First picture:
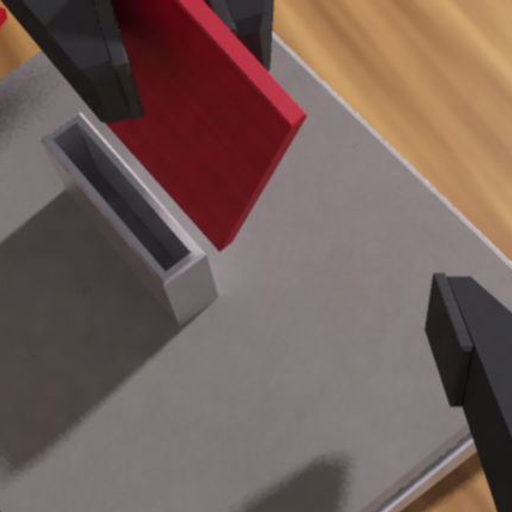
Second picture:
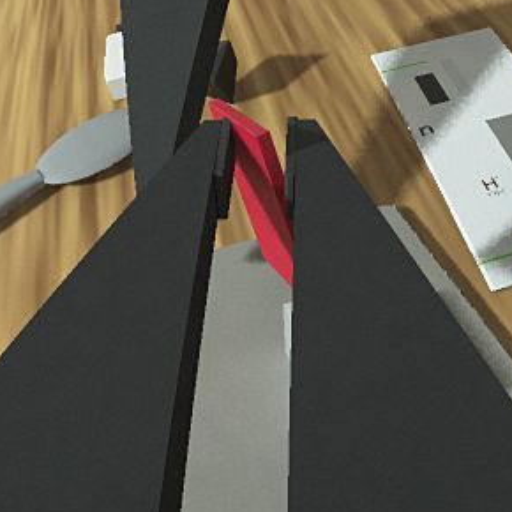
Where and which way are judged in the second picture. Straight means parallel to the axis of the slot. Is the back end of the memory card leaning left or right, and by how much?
Left, 16°

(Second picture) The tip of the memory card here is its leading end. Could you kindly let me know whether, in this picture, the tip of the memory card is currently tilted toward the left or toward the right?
The tip is tilted toward the right.

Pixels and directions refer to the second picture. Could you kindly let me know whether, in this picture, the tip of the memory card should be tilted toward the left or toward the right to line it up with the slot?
The tip should be tilted toward the left.

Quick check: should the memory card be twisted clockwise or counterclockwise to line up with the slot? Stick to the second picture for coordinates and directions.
clockwise

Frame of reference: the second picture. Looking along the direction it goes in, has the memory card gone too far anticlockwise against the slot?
Yes

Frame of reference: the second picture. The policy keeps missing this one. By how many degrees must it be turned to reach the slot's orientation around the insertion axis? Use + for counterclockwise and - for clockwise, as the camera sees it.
-5°

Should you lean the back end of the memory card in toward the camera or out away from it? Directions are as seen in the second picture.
toward

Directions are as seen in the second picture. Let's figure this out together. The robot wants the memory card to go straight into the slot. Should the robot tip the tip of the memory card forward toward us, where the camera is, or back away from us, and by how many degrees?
Back away from us, 11 degrees.

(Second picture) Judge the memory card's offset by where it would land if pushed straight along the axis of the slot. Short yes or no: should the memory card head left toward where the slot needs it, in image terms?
No

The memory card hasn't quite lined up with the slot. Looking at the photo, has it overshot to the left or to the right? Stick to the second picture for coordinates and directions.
It has overshot to the left.

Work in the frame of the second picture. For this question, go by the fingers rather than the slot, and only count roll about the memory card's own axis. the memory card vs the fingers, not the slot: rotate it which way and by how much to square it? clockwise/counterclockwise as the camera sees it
clockwise, 25°

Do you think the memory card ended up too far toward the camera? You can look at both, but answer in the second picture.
No

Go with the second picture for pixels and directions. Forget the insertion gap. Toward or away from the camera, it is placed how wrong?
Too far away from the camera
